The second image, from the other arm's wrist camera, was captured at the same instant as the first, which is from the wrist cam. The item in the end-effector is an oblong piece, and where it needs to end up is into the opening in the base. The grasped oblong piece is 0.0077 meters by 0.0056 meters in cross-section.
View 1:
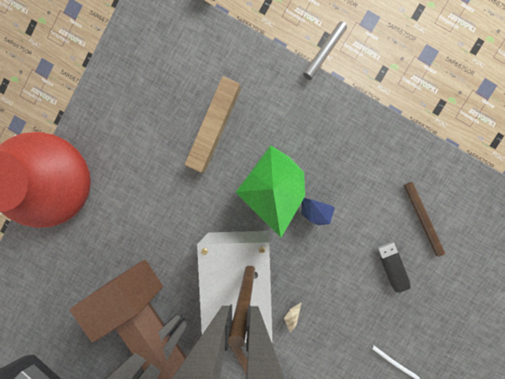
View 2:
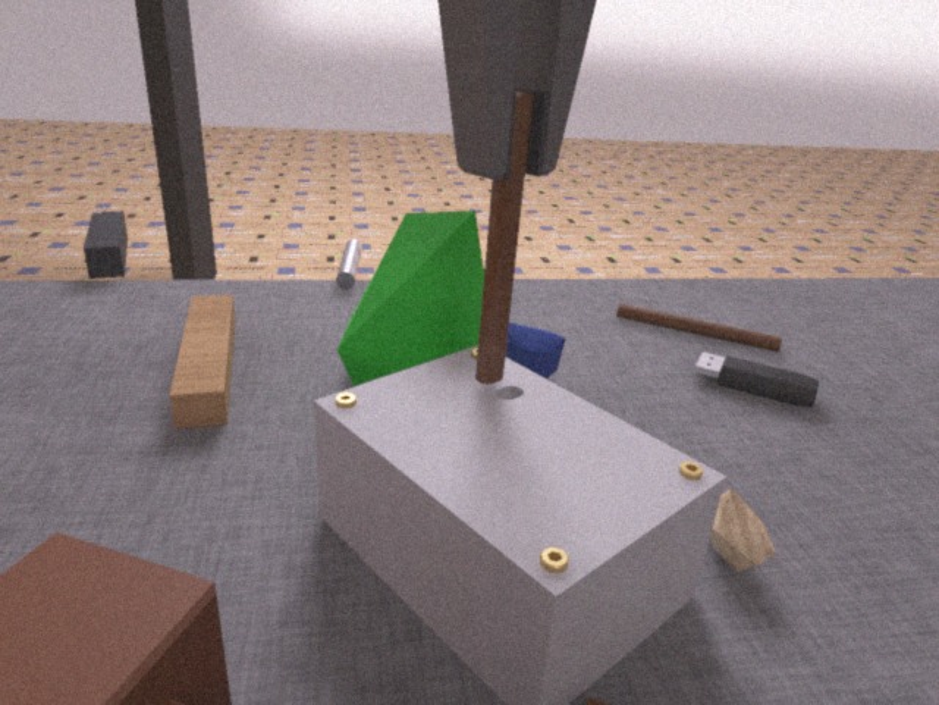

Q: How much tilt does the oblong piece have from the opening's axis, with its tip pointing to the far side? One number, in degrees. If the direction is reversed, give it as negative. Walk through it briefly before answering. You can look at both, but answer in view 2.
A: Tip at [489, 377]
50 mm back along its center line: [507, 186]
If it were straight, that would be at [505, 183]
The difference has a component of 2.7 px to the near side
At about 1.01 px/mm, that's 2.7 / 1.01 = 2.7 mm
Its back end leans asin(2.7 / 50) = 3° that way, so its tip points to the far side
Answer: 3

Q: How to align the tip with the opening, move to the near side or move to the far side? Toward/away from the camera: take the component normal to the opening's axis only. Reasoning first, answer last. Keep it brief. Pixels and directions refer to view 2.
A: View 2: tip at [489, 377], opening at [509, 392]
View 1: tip at [250, 269], opening at [253, 275]
Let g be the gap along the axis, d the offset away from view 2's camera, and s the offset to the right in view 2
s ≈ -5.5 mm
In view 2 it looks 3.4 mm out along the axis: 0.87 g + 0.49 d + 0.01 s = 3.4
In view 1 it looks -4.0 mm out along the axis: 0.42 g - 0.72 d + 0.56 s = -4.0
Solving: g = 2.4 mm, d = 2.7 mm
Answer: near side

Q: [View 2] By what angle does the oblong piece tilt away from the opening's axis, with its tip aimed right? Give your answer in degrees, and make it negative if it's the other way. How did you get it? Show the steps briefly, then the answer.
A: Tip at [489, 377]
50 mm back along its center line: [507, 186]
If it were straight, that would be at [505, 183]
The difference has a component of 3.0 px right
At about 4.46 px/mm, that's 3.0 / 4.46 = 0.7 mm
Its back end leans asin(0.7 / 50) = 1° that way, so its tip points left
Answer: -1

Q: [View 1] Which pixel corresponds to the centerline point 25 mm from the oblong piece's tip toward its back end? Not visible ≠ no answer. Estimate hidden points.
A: [246, 287]

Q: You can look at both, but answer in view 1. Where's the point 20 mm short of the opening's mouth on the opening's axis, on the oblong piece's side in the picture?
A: [251, 288]

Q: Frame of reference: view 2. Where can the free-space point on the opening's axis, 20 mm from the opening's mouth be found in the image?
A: [516, 321]

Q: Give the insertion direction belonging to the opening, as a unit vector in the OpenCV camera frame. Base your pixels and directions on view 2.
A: [-0.06, 0.90, 0.44]

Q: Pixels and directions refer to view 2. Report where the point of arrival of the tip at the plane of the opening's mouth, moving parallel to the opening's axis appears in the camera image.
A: [488, 385]

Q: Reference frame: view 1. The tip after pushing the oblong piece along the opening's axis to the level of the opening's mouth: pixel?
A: [250, 267]

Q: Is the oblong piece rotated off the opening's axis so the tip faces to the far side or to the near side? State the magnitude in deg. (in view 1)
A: 3 degrees to the near side

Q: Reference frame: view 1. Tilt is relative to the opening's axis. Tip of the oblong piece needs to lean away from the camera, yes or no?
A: Yes
